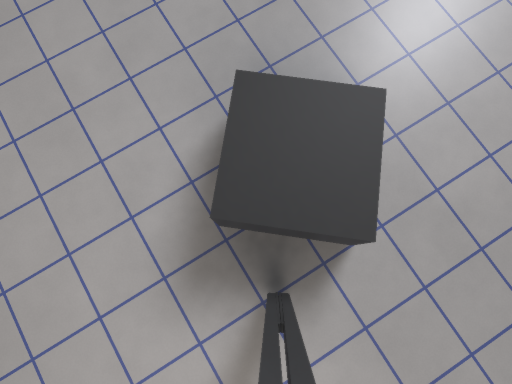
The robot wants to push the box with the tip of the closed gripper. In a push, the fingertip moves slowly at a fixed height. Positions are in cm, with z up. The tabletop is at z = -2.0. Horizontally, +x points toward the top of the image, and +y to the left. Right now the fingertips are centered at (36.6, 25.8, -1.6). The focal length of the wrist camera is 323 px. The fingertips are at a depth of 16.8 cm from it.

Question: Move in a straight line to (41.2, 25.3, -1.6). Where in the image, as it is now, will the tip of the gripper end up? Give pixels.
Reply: (286, 209)

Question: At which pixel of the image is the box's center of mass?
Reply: (297, 162)

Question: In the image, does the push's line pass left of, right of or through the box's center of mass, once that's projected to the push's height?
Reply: Through it

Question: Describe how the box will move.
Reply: It slides along with almost no turn.

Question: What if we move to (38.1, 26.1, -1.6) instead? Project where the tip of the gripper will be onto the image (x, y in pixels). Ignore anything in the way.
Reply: (272, 267)
